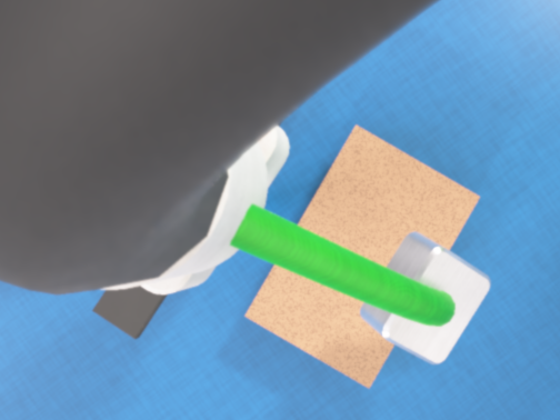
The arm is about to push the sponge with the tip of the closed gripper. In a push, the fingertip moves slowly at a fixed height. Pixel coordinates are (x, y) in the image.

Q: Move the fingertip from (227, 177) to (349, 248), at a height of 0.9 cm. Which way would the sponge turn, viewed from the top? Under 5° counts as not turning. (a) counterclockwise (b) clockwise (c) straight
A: c
